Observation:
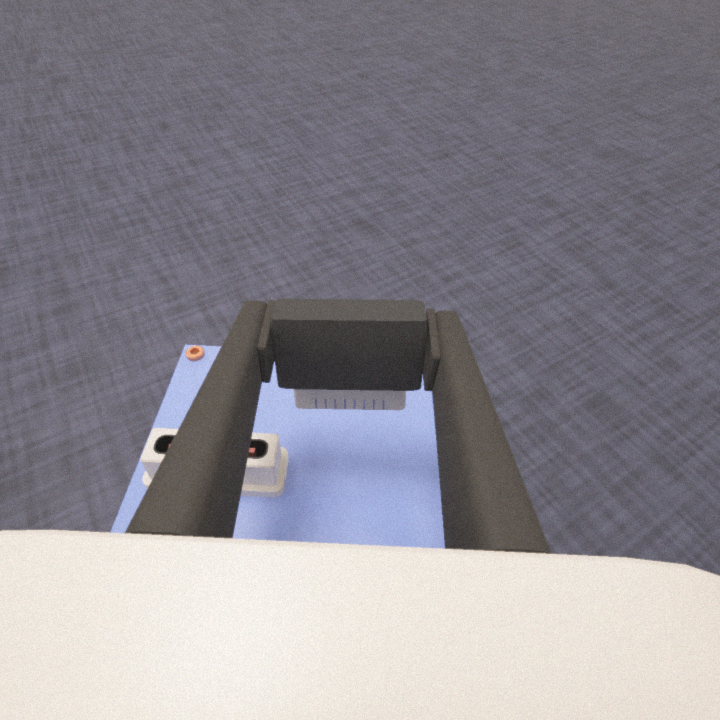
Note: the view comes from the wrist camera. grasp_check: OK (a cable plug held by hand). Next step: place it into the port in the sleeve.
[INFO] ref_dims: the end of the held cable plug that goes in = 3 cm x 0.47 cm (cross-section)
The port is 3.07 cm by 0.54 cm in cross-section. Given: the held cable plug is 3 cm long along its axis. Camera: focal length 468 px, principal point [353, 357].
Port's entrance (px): [211, 446]

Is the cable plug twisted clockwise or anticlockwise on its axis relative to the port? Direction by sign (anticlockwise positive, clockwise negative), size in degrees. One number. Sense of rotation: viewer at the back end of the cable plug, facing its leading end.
0

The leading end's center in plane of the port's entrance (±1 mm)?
No
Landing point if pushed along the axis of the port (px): [348, 430]
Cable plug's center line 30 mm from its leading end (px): [349, 310]
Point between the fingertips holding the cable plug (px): [350, 321]
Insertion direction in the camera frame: [-0.04, 0.69, 0.72]

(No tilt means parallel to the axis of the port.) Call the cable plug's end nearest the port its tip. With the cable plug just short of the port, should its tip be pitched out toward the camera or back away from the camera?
Back away from the camera

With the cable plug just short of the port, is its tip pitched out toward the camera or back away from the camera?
Out toward the camera

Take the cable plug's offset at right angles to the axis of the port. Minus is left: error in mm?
39 mm

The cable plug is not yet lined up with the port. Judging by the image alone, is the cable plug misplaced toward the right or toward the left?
Toward the right
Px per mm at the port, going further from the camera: 3.0
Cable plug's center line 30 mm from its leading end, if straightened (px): [355, 322]
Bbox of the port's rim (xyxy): [155, 436, 265, 457]

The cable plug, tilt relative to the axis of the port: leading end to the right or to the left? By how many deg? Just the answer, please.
Right, 1°
